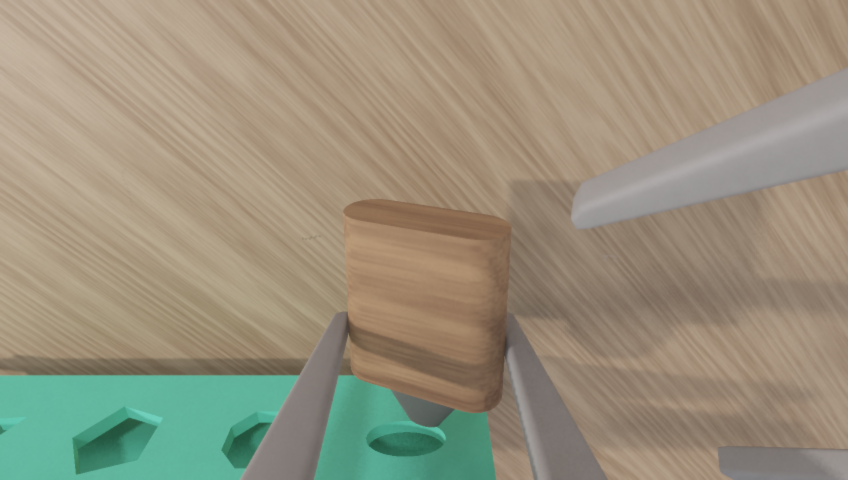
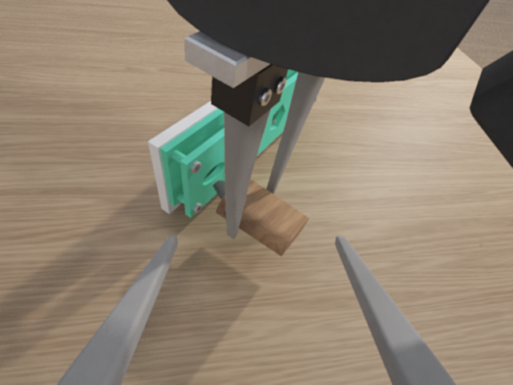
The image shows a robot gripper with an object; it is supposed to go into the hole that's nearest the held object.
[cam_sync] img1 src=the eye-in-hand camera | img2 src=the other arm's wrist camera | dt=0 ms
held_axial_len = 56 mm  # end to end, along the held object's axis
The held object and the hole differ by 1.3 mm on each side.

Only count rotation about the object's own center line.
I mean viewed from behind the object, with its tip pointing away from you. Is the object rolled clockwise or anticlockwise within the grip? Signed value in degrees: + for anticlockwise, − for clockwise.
-22.9

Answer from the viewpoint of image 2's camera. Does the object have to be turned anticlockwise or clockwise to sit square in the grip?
anticlockwise

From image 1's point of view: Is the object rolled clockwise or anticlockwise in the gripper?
clockwise

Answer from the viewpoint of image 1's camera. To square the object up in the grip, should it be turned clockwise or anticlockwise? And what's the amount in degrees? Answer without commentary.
anticlockwise, 22.9 deg
